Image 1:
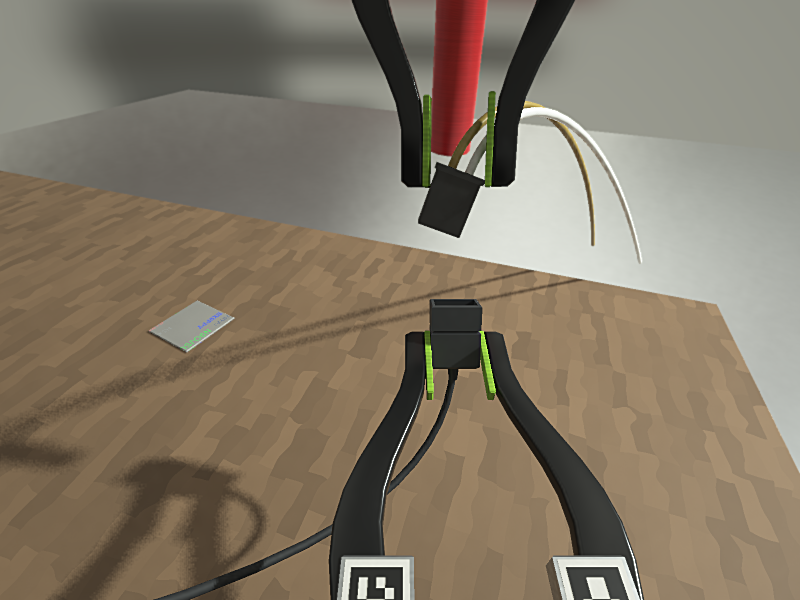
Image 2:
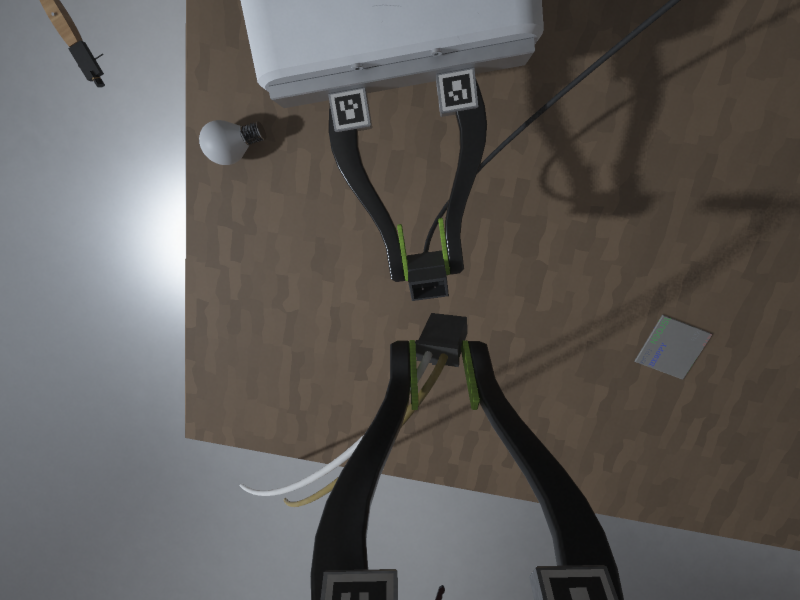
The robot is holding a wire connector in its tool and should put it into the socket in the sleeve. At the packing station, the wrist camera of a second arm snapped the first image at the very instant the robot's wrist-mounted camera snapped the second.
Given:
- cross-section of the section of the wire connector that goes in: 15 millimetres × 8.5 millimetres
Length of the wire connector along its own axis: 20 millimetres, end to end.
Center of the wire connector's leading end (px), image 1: (438, 228)
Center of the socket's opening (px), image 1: (455, 302)
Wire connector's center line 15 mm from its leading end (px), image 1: (454, 186)
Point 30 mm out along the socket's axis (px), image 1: (457, 220)
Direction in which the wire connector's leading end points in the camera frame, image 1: [-0.33, 0.88, 0.34]
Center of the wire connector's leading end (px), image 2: (449, 322)
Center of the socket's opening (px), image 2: (429, 290)
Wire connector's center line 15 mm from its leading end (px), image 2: (440, 346)
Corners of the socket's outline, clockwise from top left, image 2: (411, 285), (444, 280), (446, 295), (414, 299)
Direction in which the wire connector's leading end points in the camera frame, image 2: [0.33, -0.55, 0.77]
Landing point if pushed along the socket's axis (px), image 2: (443, 282)
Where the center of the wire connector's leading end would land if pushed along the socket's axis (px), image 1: (436, 304)
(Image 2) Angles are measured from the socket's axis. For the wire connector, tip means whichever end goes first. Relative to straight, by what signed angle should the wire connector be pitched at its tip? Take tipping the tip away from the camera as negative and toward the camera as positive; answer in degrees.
+7.5°
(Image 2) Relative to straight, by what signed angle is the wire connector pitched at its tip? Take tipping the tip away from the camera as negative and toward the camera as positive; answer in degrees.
-7.5°
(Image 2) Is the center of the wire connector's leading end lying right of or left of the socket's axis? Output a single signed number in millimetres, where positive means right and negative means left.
7
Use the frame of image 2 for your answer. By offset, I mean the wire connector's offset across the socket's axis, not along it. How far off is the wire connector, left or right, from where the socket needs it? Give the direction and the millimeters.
7 mm right
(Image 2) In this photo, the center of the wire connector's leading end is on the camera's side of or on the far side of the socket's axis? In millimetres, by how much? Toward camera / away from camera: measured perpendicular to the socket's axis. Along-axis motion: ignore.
3 mm to the camera's side
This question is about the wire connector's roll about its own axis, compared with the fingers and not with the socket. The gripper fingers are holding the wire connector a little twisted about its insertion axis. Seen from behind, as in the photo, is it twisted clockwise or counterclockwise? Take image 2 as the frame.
Counterclockwise
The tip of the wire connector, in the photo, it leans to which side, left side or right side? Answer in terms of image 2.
right
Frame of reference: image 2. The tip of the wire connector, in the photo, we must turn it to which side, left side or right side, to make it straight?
left
